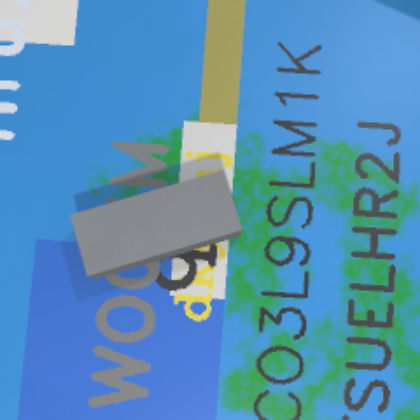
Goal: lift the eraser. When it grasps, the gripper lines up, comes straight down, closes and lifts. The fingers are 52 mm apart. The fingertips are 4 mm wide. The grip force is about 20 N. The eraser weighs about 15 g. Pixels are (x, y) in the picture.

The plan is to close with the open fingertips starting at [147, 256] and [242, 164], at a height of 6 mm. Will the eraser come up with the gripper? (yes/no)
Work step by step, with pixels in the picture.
Way in: a finger hits the eraser at [141, 251].
Answer: no
